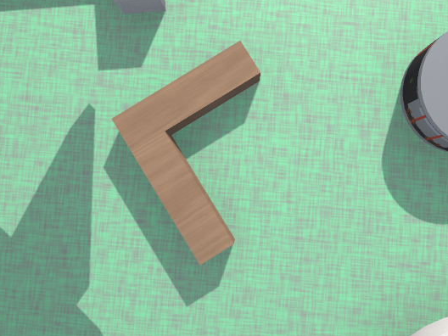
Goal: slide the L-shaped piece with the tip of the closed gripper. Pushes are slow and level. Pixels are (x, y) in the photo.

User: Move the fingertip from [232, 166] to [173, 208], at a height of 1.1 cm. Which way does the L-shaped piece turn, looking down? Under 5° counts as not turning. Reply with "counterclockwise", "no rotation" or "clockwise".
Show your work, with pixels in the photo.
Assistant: In the photo, it goes mostly left.
The center of mass is at [187, 144].
The push's line passes below the center of mass.
Pushing left, below the center of mass, turns it clockwise.
Answer: clockwise
